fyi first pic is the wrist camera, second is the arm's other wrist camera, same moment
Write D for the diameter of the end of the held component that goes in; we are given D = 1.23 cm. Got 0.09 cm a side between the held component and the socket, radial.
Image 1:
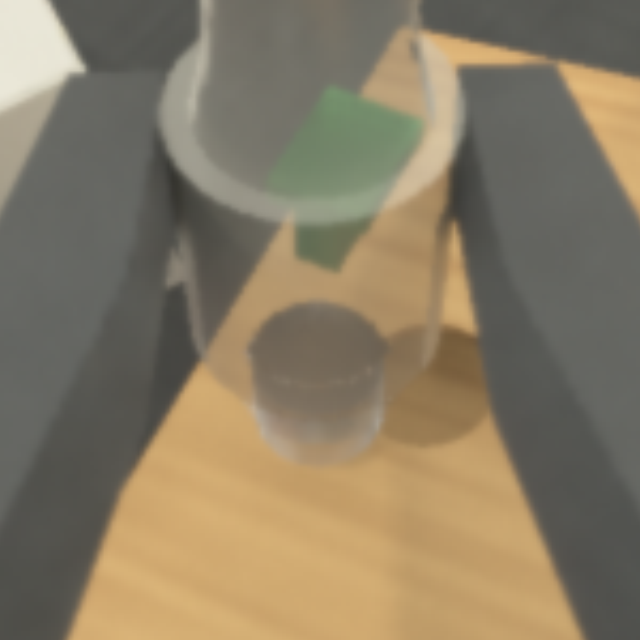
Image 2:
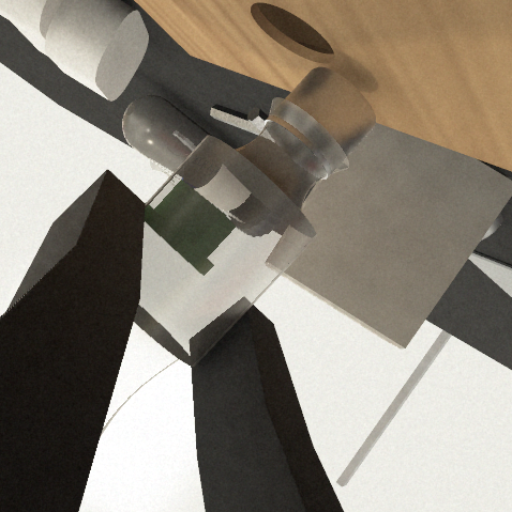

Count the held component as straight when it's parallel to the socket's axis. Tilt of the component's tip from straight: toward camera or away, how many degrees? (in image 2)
Away, 2°

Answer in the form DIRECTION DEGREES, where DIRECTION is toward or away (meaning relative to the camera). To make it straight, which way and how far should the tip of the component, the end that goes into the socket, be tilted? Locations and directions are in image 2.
toward 2

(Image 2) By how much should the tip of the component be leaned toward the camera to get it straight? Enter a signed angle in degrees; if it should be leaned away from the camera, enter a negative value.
2°

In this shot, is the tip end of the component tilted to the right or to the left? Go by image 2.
It's tilted to the right.

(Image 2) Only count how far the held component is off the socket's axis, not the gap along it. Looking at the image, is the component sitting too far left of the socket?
No

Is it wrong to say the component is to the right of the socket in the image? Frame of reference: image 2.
No
